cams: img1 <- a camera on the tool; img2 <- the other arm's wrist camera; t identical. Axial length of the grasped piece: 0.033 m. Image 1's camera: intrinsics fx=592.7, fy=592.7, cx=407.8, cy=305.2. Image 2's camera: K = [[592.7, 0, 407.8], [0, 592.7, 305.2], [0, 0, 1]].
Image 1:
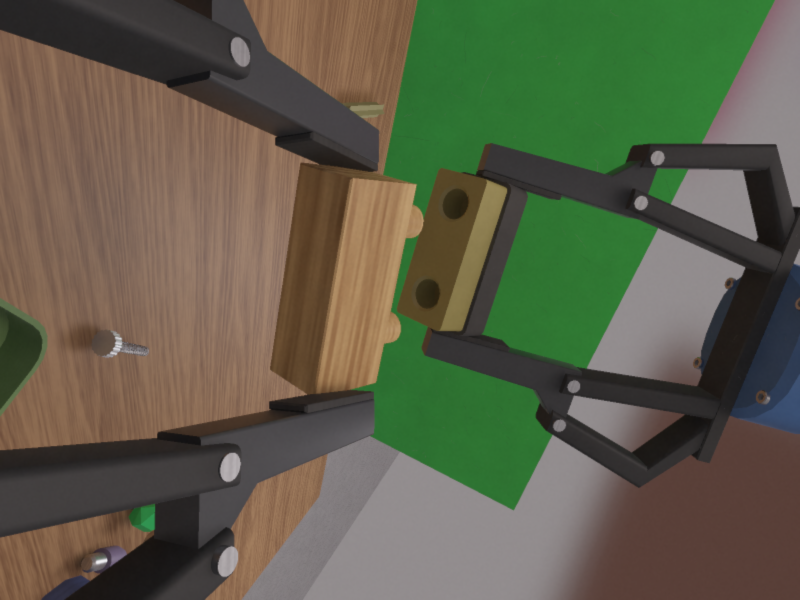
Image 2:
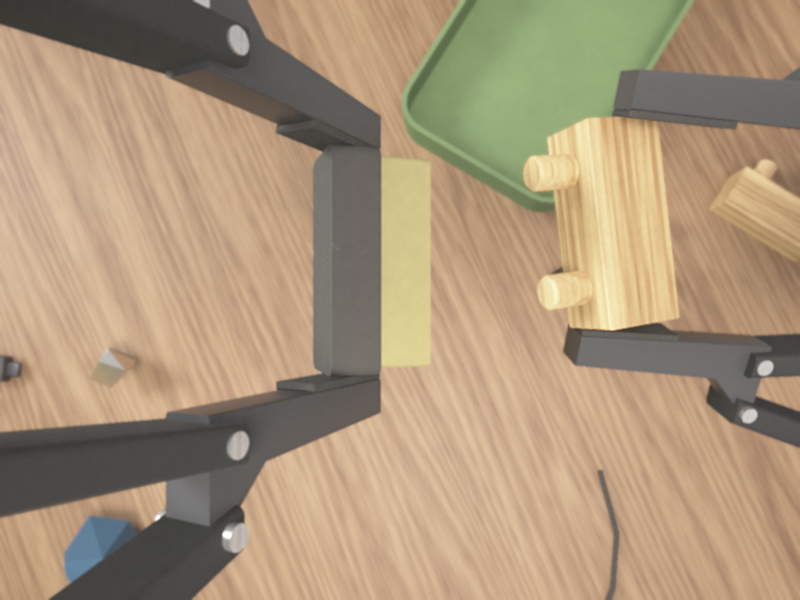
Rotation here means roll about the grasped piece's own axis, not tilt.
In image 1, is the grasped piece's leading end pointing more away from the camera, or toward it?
Away

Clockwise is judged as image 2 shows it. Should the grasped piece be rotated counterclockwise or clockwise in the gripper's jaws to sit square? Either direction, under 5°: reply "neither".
Clockwise

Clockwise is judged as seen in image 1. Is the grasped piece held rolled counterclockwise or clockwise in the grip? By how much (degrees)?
20° clockwise

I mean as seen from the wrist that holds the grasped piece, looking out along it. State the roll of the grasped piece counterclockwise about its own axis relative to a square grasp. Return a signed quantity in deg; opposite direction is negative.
-20

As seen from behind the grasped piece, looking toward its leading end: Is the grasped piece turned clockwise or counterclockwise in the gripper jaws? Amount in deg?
20° clockwise
